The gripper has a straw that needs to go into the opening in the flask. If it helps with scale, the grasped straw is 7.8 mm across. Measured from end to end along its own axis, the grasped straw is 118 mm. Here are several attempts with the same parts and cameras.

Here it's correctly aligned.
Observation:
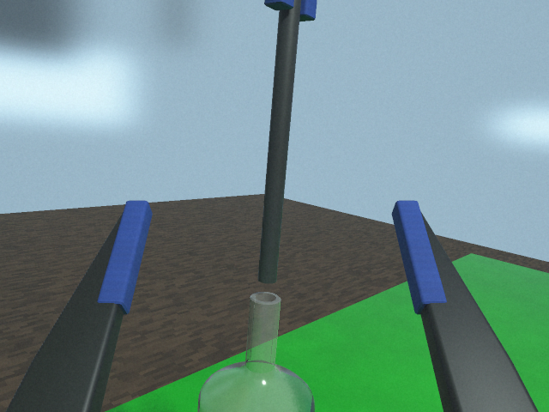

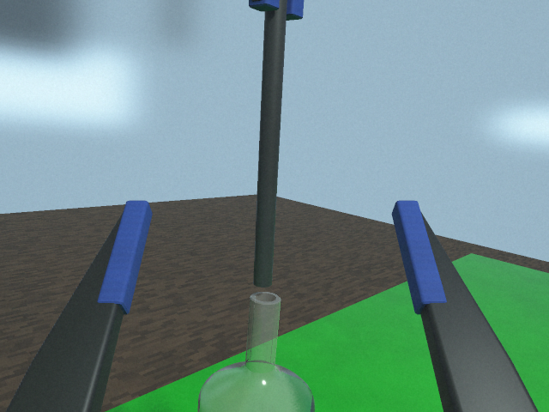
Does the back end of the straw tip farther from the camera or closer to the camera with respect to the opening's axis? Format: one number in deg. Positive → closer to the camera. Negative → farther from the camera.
3
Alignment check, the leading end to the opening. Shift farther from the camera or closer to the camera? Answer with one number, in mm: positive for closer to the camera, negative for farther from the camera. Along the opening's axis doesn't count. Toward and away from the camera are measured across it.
-0.1
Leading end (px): (262, 283)
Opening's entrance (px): (265, 297)

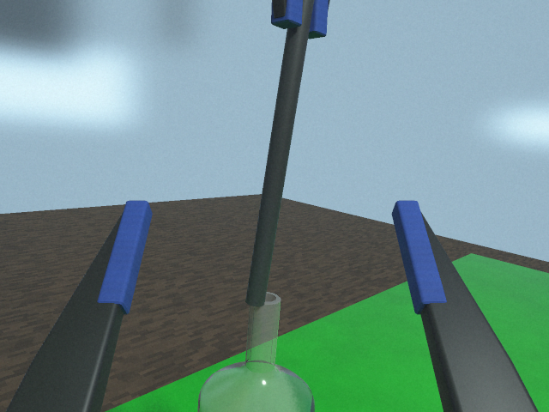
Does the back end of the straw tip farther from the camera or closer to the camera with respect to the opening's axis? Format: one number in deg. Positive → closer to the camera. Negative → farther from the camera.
1
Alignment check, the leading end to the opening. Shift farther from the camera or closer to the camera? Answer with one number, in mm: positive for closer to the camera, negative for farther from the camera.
-6.8
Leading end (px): (254, 302)
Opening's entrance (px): (265, 297)

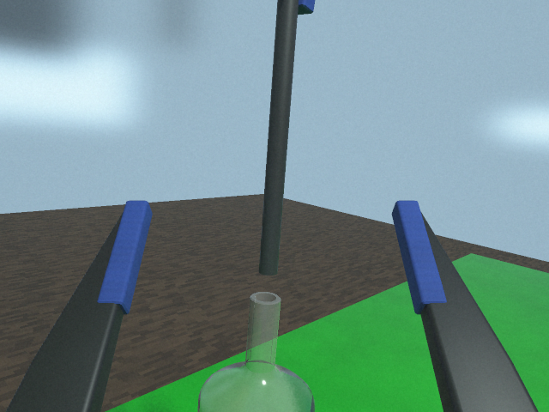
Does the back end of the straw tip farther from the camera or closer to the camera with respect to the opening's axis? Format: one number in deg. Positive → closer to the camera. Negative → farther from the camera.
0
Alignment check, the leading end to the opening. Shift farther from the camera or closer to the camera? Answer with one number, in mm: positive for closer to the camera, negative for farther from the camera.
-0.4
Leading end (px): (268, 272)
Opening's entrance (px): (265, 297)

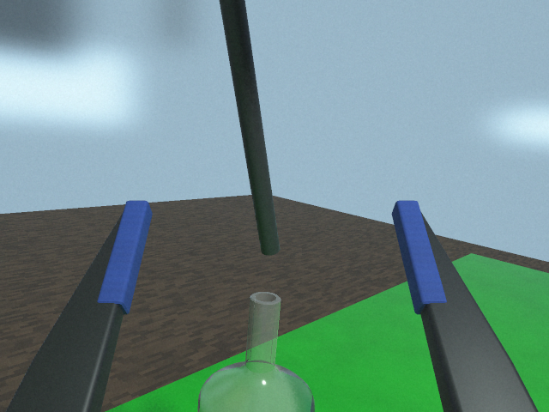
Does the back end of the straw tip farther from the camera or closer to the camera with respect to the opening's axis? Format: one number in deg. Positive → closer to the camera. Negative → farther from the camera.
18
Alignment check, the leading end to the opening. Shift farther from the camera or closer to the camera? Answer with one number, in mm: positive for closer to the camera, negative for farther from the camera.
0.1
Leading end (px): (270, 249)
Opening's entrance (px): (265, 297)

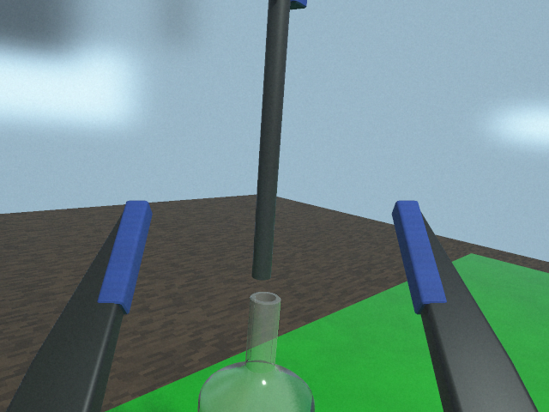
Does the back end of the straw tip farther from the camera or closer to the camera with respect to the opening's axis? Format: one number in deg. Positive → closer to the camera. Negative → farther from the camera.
1
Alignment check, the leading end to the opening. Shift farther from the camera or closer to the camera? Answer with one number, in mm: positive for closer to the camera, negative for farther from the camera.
-3.5
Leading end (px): (261, 276)
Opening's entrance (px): (265, 297)

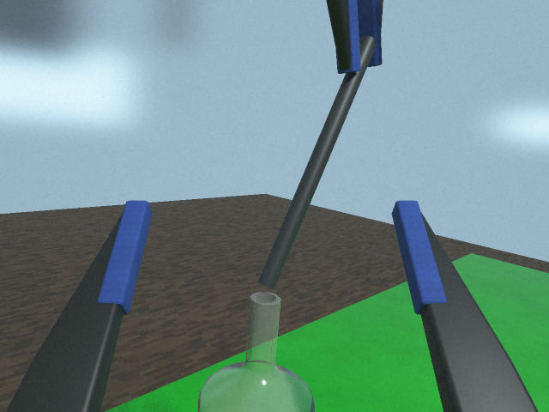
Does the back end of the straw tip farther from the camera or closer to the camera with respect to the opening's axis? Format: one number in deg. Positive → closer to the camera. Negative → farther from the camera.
-16
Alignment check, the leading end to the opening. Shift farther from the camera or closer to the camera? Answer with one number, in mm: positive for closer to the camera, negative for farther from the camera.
4.8
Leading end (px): (265, 285)
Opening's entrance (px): (265, 297)

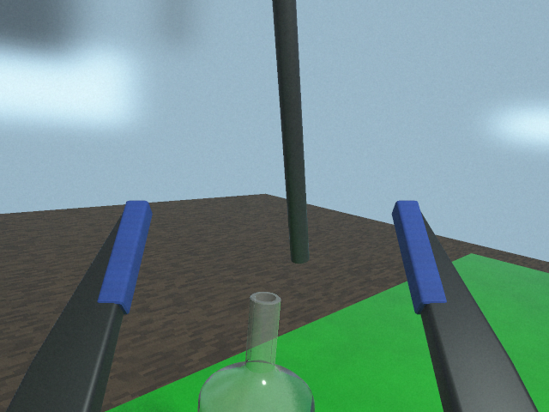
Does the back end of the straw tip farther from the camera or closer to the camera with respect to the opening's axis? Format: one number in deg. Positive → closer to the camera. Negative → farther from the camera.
13
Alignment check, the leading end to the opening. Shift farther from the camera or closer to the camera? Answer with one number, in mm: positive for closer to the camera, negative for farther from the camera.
4.0
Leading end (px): (300, 258)
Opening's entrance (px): (265, 297)
